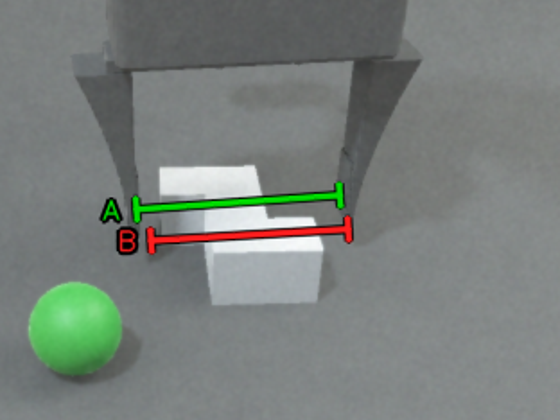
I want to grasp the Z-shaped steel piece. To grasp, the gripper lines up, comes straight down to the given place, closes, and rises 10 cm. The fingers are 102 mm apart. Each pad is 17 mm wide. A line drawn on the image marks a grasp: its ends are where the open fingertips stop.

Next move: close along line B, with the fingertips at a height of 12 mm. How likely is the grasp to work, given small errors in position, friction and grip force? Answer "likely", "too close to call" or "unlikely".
likely
